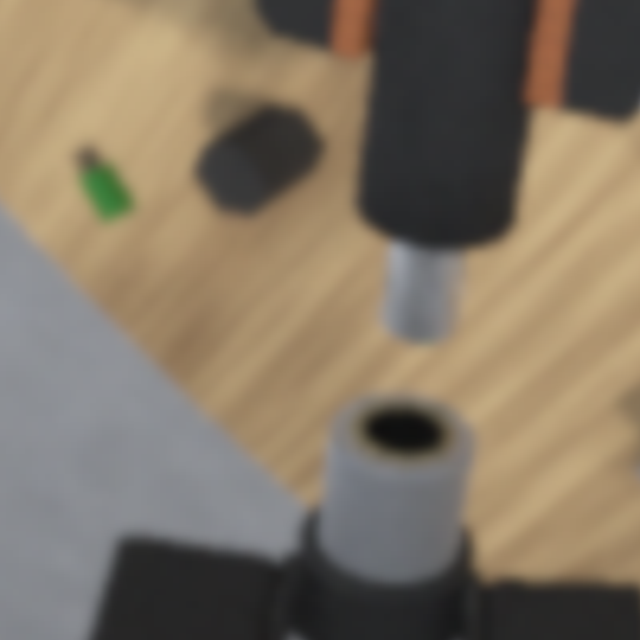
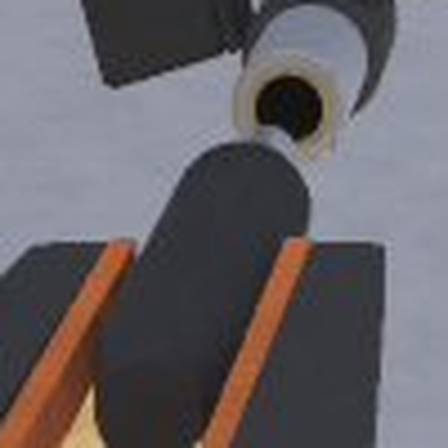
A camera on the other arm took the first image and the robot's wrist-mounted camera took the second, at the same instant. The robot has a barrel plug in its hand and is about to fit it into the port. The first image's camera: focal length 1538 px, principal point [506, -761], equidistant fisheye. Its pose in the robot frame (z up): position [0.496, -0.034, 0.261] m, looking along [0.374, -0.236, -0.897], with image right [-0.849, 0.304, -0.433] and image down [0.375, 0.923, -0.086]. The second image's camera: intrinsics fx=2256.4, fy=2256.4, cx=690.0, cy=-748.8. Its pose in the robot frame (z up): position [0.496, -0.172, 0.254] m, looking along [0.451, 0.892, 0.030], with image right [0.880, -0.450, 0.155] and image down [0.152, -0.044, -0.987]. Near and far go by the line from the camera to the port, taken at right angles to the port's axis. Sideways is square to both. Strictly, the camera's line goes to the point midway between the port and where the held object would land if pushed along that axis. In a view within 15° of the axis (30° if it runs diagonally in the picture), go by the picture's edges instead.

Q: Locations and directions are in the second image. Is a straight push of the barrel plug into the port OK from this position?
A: Yes. It's lined up and straight, so guide it straight in.
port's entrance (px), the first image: [403, 431]
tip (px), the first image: [417, 330]
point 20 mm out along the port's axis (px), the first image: [433, 224]
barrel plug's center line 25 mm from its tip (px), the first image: [459, 36]
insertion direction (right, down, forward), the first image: [-0.13, 0.99, -0.07]
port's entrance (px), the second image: [288, 108]
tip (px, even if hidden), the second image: [267, 153]
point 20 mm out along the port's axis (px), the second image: [245, 202]
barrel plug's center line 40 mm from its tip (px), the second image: [158, 394]
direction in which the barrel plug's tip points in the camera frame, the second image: [0.00, -0.01, 1.00]
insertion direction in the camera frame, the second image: [0.00, 0.00, 1.00]
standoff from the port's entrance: 0.0103 m
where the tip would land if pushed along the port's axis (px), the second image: [288, 107]
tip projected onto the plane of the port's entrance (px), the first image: [403, 432]
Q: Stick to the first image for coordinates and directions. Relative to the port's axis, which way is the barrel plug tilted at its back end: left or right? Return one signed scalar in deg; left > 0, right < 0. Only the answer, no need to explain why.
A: 0
